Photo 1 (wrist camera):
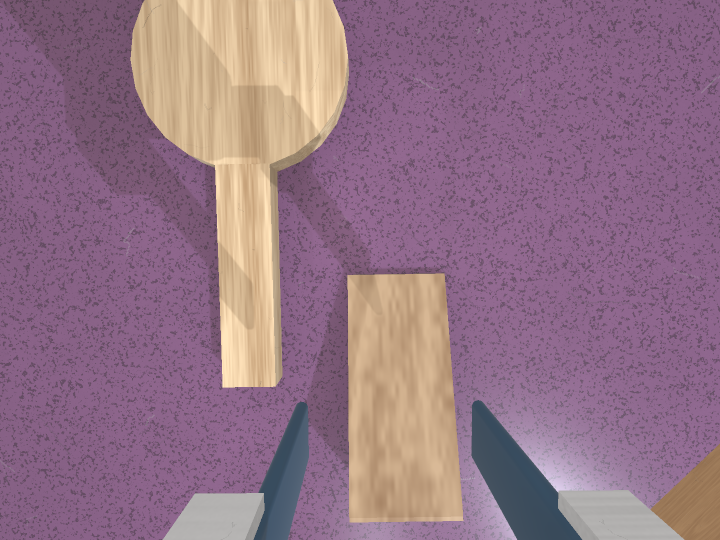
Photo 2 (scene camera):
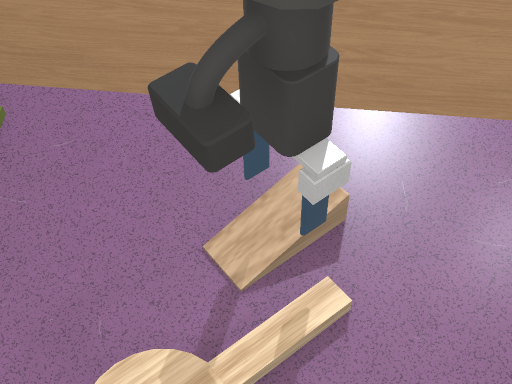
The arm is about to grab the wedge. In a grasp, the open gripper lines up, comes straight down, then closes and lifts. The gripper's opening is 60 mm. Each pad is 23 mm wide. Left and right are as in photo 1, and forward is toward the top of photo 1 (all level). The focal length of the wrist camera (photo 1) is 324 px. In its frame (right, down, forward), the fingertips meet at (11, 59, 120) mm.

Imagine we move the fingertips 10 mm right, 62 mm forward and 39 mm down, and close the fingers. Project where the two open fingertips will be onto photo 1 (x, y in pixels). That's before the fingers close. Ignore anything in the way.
(342, 261) and (466, 259)

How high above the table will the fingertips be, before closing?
14 mm

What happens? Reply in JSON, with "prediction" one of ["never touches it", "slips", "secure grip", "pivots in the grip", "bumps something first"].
{"prediction": "never touches it"}
